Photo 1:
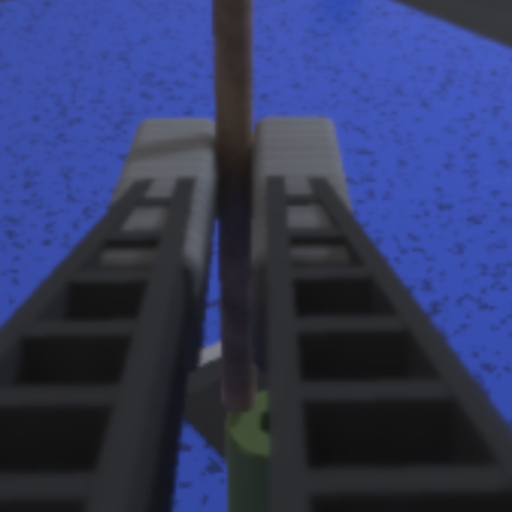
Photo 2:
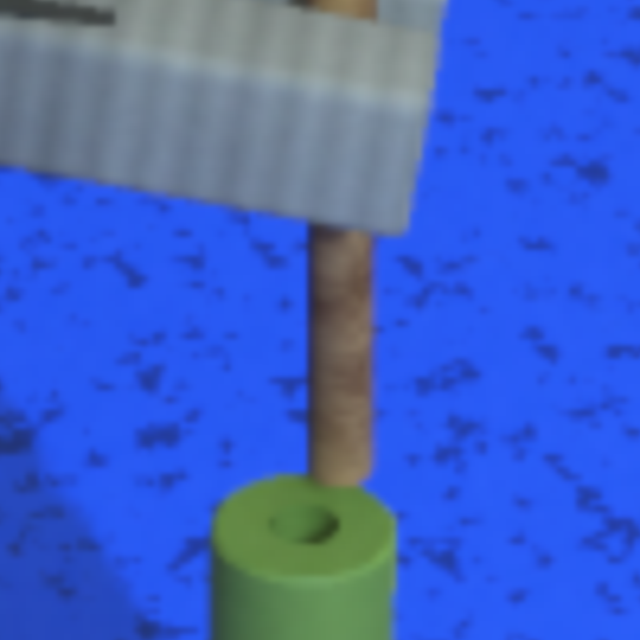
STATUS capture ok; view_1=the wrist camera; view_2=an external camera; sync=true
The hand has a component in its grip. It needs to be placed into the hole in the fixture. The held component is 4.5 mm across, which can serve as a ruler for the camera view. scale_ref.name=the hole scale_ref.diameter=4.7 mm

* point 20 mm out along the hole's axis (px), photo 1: [274, 285]
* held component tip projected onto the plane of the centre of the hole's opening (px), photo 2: [339, 487]
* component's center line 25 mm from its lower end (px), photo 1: [236, 232]
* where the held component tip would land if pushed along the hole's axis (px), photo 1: [239, 411]
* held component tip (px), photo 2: [340, 468]
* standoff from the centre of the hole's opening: 2 mm
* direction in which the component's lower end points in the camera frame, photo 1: [0.00, 0.94, 0.34]
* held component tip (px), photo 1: [239, 400]
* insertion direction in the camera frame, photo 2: [-0.04, 0.84, 0.54]

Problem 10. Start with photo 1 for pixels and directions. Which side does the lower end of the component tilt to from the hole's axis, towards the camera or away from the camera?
away
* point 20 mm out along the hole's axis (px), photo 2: [313, 279]
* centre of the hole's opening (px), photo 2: [304, 524]

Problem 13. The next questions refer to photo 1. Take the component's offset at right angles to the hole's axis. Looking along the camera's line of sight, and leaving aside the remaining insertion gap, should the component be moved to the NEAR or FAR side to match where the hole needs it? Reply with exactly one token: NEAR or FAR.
NEAR

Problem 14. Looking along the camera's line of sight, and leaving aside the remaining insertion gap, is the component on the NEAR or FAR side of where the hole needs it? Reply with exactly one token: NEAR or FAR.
FAR
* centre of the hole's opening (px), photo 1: [275, 421]
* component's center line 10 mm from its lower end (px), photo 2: [341, 347]
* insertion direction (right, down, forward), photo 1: [0.01, 0.95, 0.31]
